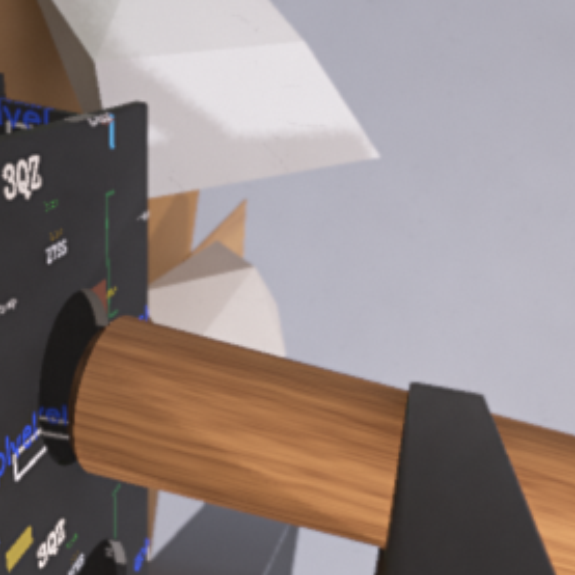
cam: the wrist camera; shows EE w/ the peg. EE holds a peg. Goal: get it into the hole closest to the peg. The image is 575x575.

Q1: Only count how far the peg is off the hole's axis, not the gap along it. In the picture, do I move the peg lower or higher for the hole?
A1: Move it higher in the picture.
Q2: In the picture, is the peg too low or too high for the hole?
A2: It's too low in the picture.
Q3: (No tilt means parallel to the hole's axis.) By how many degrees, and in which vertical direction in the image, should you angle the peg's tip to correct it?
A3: 5° down
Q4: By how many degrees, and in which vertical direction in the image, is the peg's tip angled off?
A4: 5° up
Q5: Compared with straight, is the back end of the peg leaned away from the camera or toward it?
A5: Toward the camera
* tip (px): (100, 391)
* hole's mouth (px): (78, 378)
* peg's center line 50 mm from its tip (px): (405, 472)
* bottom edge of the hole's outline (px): (65, 465)
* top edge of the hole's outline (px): (91, 290)
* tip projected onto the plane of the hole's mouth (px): (77, 387)
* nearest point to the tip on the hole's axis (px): (101, 382)
